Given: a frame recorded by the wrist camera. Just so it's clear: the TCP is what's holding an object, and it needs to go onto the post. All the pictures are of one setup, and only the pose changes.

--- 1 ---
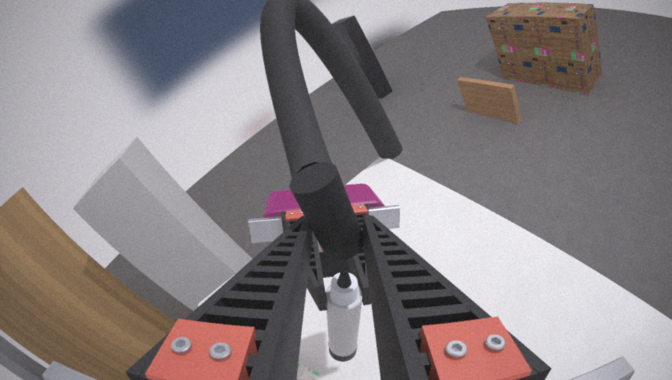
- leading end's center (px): [344, 244]
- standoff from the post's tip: 20 mm

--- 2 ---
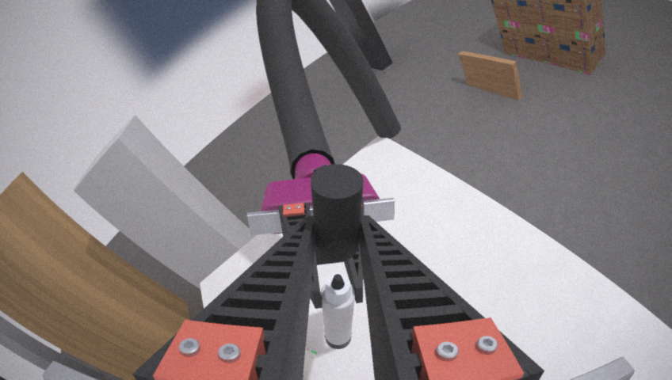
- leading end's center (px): [337, 244]
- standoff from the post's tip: 30 mm

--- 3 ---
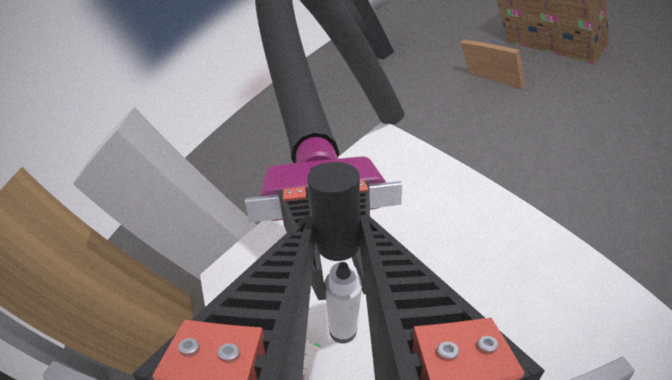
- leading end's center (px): [338, 245]
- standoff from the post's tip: 12 mm

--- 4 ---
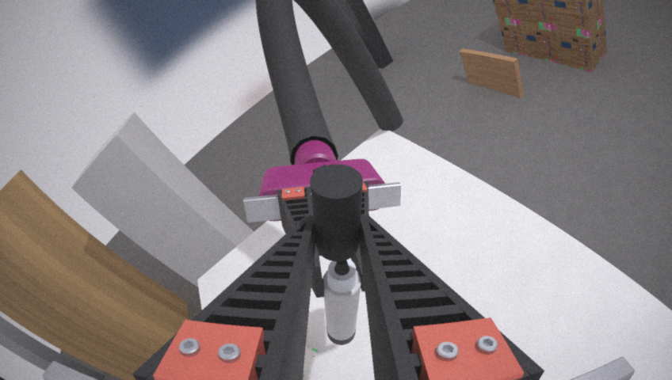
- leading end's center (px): [337, 244]
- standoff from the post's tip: 9 mm

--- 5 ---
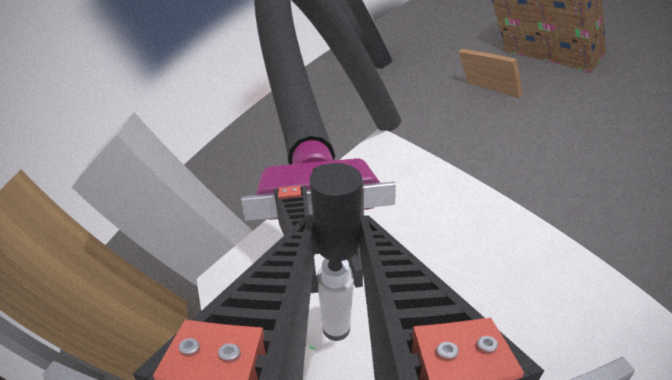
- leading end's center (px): [337, 244]
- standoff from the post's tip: 12 mm

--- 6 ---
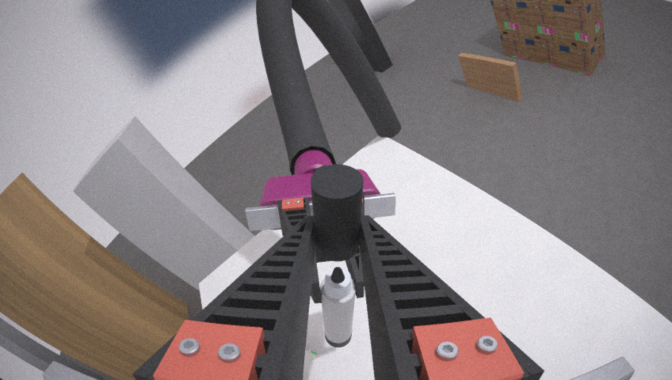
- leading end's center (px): [337, 244]
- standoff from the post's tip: 23 mm

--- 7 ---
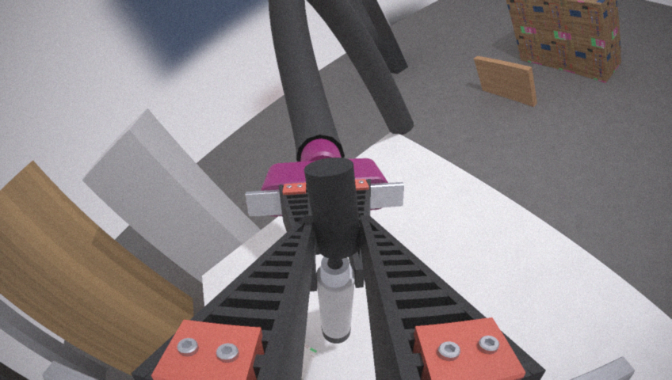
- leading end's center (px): [339, 246]
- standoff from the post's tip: 6 mm

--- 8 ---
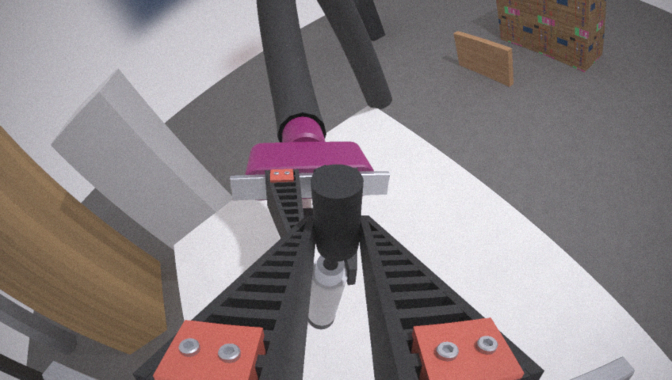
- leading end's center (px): [337, 244]
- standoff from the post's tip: 9 mm
